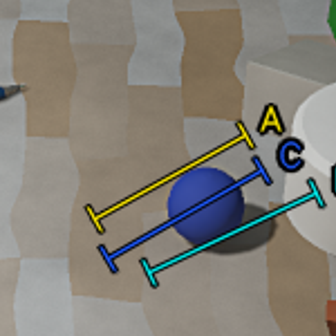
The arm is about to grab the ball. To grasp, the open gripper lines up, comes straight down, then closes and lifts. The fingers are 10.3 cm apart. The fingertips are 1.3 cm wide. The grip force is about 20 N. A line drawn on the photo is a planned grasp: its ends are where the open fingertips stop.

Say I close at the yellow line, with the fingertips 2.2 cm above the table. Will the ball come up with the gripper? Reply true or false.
false
